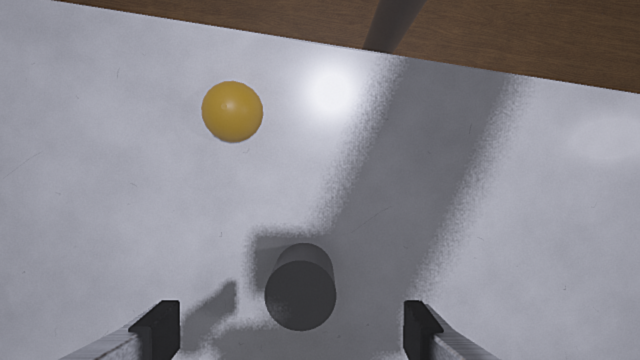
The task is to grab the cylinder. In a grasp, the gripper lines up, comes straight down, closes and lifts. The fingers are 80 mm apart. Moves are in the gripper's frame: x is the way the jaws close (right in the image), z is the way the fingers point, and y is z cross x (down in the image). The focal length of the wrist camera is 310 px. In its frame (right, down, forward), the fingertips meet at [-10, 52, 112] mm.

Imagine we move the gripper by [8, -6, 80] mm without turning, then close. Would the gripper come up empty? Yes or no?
Yes
